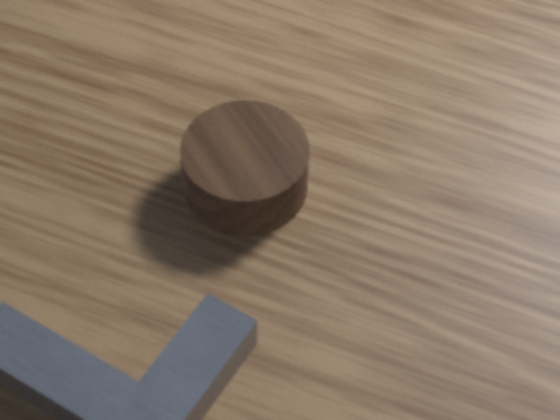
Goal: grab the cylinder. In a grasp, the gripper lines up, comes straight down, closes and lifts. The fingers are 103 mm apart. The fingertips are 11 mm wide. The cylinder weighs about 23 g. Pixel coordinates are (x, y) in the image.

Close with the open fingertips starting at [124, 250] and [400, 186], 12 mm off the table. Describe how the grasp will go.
A finger catches its edge, and pushes it aside.
